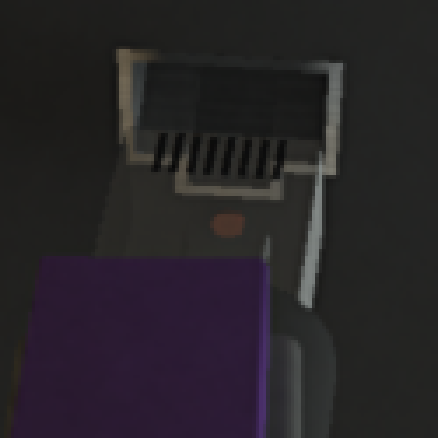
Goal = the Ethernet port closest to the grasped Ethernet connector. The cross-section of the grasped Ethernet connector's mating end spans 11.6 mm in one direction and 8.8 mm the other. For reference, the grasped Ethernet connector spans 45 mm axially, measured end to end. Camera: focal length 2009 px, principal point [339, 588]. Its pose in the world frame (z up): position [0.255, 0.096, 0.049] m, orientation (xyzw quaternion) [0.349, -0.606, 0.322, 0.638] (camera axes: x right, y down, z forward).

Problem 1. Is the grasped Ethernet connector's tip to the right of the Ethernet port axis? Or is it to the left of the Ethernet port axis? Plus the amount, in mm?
right, 0.2 mm
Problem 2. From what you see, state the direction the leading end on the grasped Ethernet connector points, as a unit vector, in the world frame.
[0.30, -0.95, 0.06]
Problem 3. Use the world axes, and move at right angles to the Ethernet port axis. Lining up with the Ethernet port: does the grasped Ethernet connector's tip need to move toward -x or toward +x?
+x
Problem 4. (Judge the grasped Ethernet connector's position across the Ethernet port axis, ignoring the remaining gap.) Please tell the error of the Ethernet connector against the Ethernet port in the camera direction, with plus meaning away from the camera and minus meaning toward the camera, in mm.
+1.0 mm
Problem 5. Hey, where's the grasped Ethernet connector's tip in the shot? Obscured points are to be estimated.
[226, 176]
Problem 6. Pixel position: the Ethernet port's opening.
[229, 113]
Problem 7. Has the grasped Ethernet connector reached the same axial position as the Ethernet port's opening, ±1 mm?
no
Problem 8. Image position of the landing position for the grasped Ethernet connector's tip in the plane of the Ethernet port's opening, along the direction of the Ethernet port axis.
[231, 126]
